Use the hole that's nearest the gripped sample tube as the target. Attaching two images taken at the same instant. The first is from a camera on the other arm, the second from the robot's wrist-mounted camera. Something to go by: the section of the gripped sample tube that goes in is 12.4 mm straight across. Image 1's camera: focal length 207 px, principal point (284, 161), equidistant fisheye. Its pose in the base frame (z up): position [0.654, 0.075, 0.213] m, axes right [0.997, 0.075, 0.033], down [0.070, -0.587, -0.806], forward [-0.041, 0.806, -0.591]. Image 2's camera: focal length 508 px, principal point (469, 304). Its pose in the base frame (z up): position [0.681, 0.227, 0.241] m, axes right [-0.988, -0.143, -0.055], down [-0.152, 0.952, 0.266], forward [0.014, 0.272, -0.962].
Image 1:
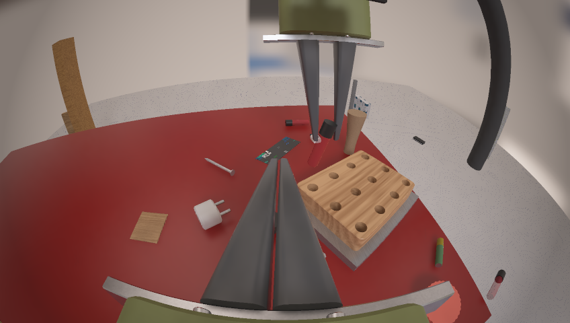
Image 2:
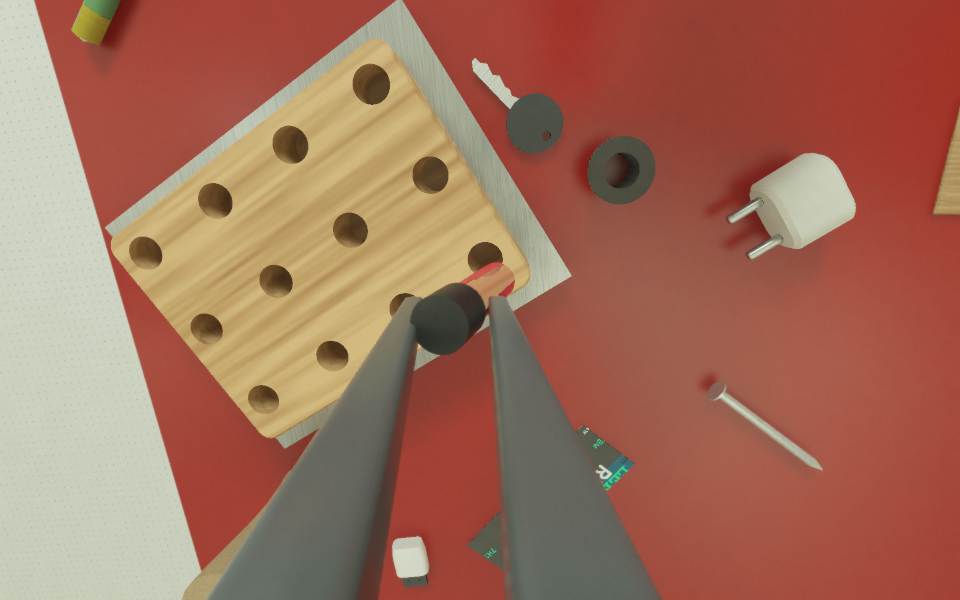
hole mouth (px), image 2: (485, 259)
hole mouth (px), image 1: (312, 187)
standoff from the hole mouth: 37 mm
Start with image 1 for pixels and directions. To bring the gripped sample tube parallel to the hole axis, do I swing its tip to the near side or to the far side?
far side
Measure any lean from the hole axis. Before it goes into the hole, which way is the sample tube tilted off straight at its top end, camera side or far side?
Far side
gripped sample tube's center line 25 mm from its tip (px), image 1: (320, 146)
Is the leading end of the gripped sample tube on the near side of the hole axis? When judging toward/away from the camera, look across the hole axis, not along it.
yes
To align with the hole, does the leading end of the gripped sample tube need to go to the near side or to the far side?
far side
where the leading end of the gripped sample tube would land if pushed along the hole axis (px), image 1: (308, 187)
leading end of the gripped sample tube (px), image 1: (312, 163)
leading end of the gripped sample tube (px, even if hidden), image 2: (497, 280)
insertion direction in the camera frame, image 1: [-0.03, 0.81, 0.59]
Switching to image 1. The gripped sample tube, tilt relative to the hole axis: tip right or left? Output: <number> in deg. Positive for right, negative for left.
-14
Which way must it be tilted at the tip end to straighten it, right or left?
right
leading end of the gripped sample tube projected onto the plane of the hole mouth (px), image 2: (497, 260)
